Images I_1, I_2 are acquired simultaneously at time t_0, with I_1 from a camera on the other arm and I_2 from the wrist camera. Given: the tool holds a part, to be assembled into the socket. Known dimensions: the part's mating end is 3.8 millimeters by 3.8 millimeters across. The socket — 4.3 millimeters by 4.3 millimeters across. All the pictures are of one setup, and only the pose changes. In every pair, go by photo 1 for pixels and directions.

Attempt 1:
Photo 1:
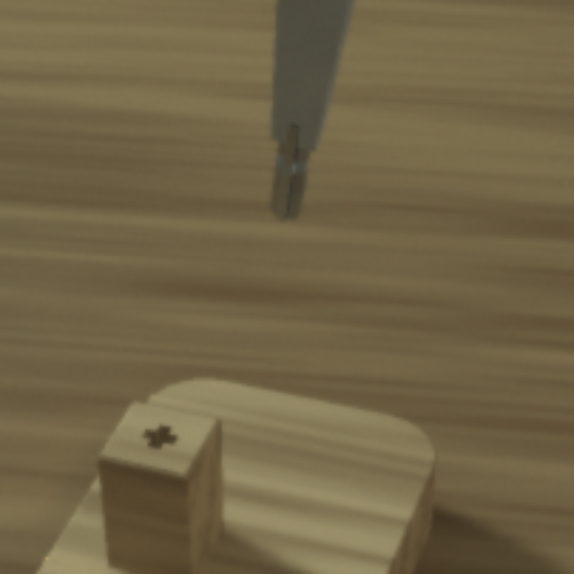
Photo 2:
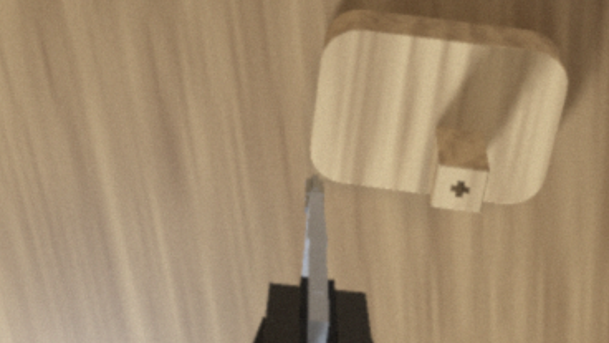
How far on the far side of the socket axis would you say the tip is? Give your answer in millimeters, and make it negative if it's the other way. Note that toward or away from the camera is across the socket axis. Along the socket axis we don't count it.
+28.7
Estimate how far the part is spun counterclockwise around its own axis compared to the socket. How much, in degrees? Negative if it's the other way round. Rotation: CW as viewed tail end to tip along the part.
0
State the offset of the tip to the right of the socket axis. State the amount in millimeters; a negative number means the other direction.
+16.0
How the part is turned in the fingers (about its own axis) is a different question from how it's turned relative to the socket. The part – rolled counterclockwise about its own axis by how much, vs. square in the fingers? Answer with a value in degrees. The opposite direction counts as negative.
0

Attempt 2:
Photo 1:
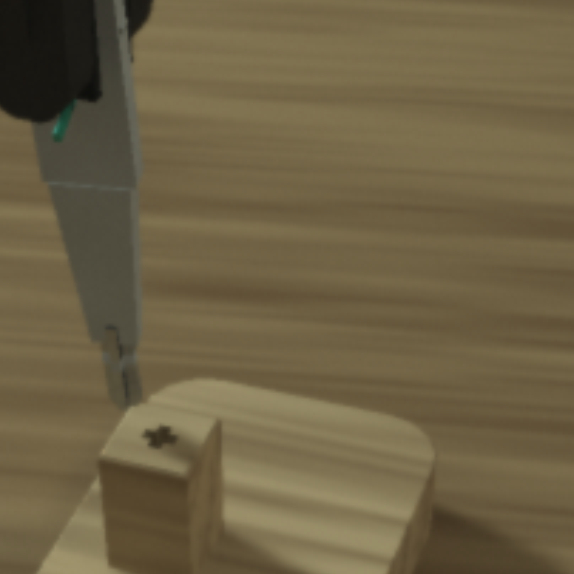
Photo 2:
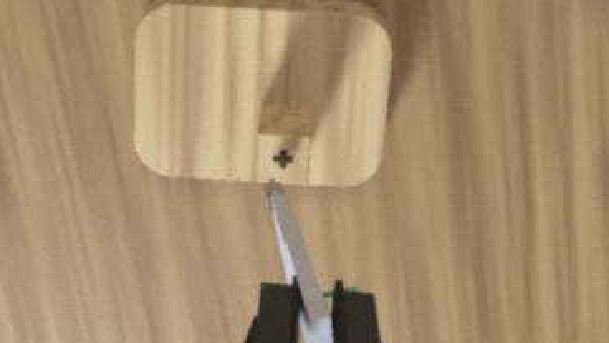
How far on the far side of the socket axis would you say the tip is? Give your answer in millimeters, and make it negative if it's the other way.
+4.0
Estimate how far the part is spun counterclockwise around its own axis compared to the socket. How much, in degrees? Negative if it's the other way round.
+9
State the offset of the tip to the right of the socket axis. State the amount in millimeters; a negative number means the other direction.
-3.7
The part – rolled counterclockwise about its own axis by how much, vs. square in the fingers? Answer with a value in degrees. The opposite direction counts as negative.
+12

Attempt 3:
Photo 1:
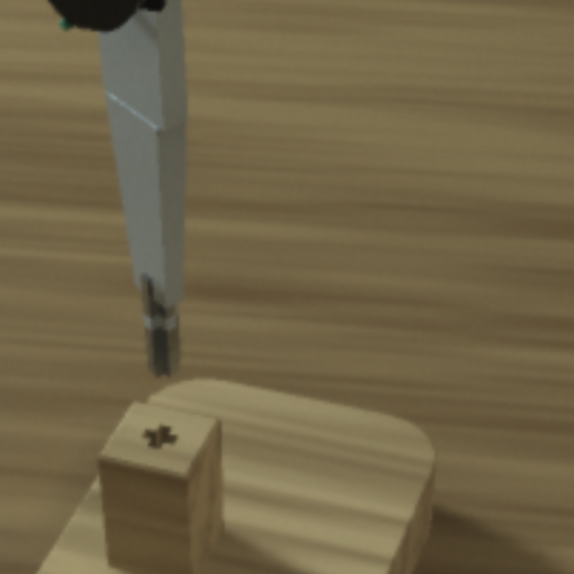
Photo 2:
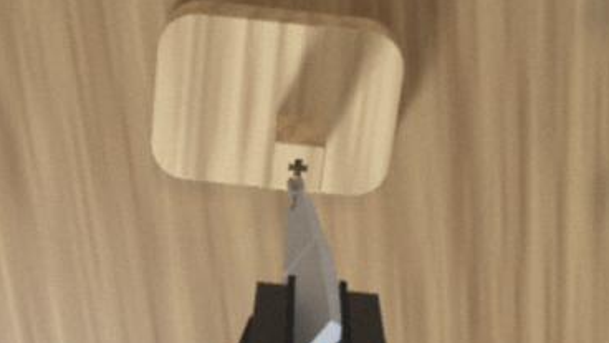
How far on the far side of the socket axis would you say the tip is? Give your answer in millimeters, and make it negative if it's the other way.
+0.2
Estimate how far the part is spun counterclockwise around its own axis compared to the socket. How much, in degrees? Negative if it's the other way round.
-32
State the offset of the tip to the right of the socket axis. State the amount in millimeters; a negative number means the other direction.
+1.1
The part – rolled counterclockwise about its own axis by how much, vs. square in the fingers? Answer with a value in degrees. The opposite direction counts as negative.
-32
